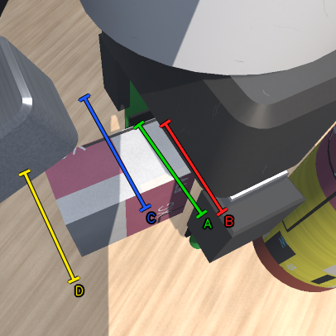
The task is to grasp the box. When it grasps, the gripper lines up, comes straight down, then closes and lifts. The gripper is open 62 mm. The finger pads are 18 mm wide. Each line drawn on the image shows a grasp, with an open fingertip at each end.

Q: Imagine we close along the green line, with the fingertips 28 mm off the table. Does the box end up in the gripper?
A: Yes.
